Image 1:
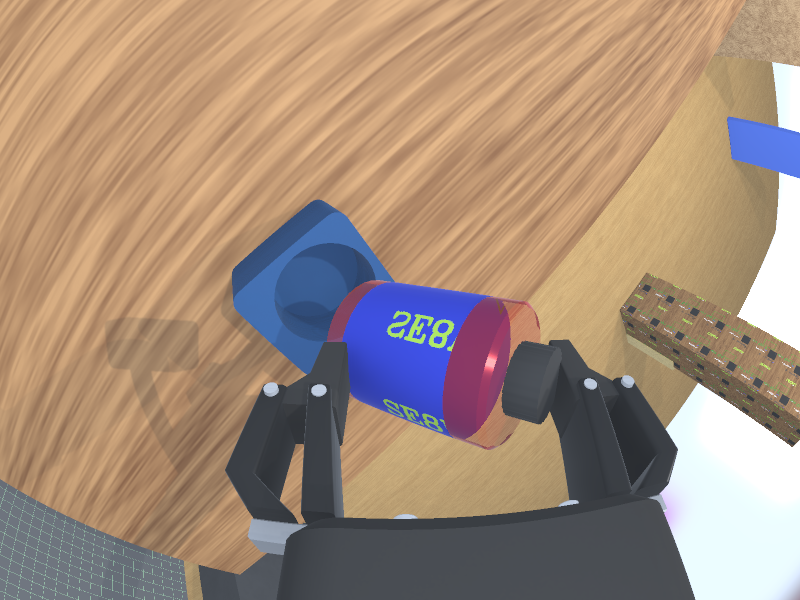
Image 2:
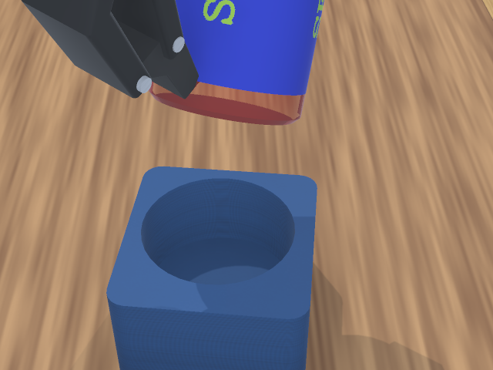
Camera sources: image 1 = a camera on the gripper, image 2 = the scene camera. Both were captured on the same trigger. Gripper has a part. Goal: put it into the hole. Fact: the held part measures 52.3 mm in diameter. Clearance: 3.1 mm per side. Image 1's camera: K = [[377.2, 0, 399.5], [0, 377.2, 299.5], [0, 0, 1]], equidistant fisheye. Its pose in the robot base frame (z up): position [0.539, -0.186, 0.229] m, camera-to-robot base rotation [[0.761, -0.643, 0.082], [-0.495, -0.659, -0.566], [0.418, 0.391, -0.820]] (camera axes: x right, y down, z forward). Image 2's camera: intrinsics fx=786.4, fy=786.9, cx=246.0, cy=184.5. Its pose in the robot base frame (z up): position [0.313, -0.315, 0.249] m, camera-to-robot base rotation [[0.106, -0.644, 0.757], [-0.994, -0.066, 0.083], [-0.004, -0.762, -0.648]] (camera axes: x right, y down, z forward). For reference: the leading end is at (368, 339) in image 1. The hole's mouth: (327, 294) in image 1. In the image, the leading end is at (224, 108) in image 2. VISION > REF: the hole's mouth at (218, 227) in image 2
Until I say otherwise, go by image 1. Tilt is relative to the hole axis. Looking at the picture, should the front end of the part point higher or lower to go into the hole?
higher
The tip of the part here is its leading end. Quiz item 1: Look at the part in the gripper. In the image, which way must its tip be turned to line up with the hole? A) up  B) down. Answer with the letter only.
A
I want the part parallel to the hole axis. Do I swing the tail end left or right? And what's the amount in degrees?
Left, 27°
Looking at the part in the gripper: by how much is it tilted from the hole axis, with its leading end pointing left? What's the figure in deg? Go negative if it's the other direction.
27
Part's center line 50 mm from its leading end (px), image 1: (471, 366)
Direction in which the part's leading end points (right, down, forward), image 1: [-0.78, -0.14, 0.61]
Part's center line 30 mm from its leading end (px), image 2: (239, 19)
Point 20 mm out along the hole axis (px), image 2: (216, 187)
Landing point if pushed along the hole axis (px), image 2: (227, 221)
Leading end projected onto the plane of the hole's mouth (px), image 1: (335, 293)
